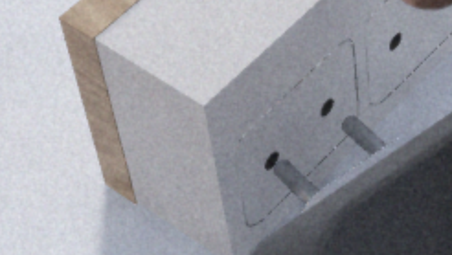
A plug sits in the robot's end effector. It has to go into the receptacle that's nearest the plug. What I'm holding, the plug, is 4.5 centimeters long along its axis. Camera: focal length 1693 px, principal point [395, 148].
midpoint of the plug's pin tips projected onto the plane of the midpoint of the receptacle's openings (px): [301, 135]
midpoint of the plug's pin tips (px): [314, 143]
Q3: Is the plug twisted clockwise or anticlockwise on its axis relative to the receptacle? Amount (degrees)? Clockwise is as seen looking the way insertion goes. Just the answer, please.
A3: 0°
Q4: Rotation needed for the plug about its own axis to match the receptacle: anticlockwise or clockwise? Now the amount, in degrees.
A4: 0°
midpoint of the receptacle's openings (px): [299, 133]
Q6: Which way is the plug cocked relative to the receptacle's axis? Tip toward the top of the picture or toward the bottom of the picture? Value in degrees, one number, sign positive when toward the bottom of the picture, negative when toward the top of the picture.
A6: -10
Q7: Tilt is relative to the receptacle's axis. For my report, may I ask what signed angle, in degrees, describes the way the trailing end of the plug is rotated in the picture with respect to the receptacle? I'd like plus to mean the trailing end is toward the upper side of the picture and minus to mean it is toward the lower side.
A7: -10°
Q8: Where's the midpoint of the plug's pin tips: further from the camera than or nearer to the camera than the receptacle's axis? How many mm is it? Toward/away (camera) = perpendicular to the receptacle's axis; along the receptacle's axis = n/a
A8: 1 mm further
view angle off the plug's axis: 58°
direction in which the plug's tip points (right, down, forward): [-0.64, -0.59, 0.50]
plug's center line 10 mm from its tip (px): [342, 170]
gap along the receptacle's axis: 4 mm
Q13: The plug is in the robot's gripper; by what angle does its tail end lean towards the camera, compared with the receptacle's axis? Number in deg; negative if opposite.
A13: 6
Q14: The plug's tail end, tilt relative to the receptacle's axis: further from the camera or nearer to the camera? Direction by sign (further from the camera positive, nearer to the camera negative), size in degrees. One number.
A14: -6
